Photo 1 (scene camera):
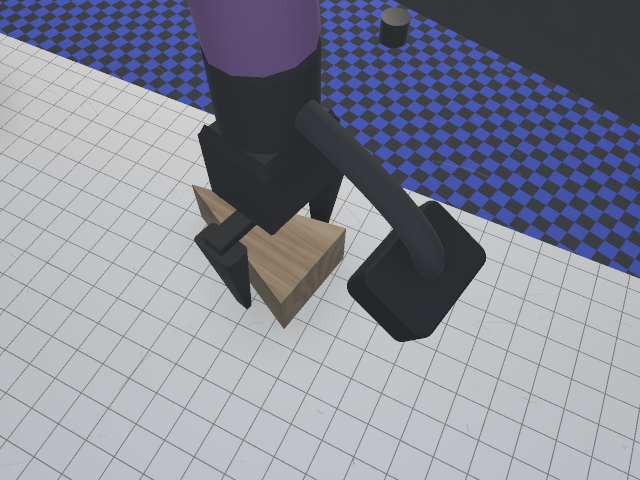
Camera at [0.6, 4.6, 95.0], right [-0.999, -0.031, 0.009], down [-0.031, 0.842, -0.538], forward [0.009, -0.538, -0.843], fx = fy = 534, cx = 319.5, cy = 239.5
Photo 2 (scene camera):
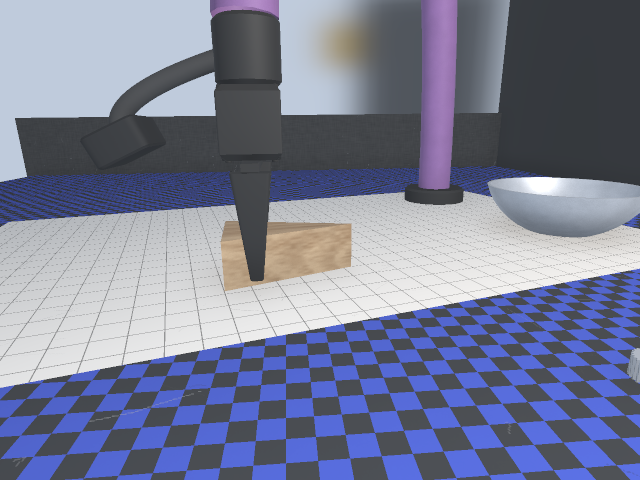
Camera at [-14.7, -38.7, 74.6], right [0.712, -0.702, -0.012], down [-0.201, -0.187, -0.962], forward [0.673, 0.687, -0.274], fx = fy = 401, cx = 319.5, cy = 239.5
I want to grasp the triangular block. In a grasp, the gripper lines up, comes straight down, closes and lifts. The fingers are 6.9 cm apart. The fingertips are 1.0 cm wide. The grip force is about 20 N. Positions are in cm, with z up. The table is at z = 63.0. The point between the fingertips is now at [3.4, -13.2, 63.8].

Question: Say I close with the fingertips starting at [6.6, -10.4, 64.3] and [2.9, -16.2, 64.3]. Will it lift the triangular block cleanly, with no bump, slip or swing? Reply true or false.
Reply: true
